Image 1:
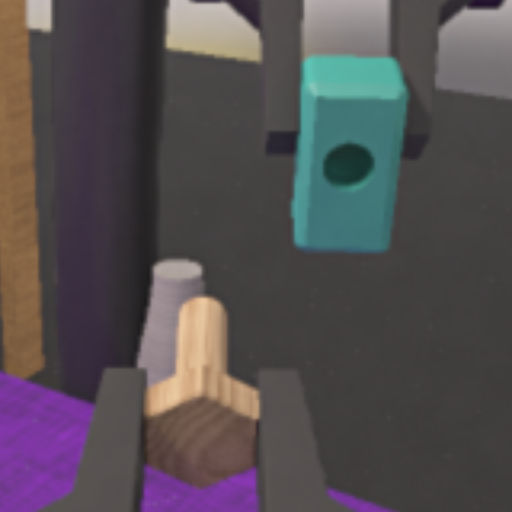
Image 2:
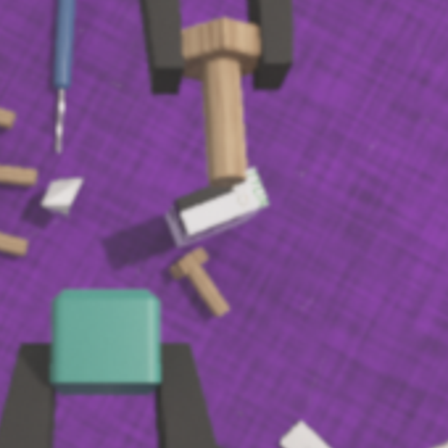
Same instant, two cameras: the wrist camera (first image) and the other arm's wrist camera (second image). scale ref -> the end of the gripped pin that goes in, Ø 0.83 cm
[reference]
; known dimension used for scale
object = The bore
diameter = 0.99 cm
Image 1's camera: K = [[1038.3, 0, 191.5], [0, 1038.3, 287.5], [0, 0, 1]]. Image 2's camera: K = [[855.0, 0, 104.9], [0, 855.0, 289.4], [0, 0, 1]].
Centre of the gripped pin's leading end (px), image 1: (202, 317)
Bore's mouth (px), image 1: (348, 167)
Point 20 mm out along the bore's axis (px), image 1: (356, 217)
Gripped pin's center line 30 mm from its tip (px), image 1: (201, 429)
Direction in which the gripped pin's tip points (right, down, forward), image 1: [0.02, -0.53, 0.85]
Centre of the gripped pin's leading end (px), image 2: (227, 181)
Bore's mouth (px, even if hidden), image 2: (107, 303)
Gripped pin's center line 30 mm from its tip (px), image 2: (218, 51)
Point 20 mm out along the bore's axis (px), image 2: (106, 201)
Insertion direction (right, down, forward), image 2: [0.00, 0.98, -0.18]
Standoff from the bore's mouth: 29.1 mm
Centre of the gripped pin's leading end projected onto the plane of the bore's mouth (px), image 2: (231, 316)
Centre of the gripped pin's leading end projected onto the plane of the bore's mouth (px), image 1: (210, 235)
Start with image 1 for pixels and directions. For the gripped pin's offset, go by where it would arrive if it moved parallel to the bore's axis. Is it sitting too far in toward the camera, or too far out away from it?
Too far out away from it
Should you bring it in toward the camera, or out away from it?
In toward the camera
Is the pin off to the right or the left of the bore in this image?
The left
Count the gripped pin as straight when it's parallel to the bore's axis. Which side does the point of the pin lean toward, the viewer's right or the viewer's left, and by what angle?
The viewer's left, 2.4°
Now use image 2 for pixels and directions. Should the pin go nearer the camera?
Yes
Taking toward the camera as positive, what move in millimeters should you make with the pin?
17.8 mm
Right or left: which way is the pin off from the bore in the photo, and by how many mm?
Right, 24.5 mm
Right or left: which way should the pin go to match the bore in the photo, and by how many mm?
Left, 24.5 mm
